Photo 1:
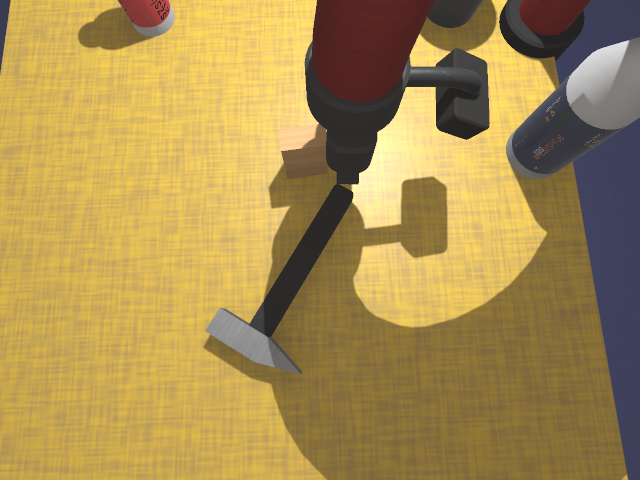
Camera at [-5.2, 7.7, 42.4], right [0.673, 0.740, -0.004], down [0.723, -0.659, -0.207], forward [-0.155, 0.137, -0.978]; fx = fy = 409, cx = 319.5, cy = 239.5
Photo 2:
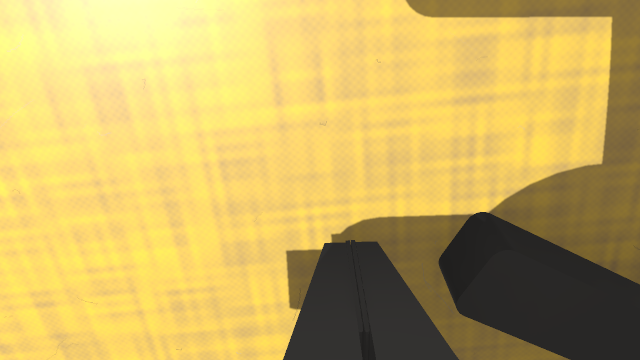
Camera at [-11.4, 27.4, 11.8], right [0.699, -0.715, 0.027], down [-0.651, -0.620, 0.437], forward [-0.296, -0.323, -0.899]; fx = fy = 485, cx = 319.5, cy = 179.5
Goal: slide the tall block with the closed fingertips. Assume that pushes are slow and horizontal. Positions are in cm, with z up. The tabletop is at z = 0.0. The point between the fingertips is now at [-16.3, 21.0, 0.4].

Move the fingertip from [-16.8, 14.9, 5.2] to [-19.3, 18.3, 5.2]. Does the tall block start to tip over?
Yes
